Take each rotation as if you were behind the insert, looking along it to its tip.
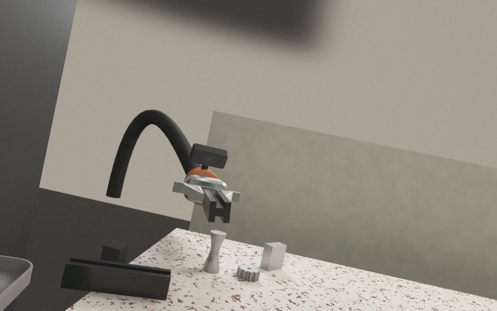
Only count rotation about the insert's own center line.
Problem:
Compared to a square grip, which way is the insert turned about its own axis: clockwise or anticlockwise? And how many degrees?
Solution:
Clockwise, 6.1°
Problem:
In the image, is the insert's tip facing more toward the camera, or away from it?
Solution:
Toward
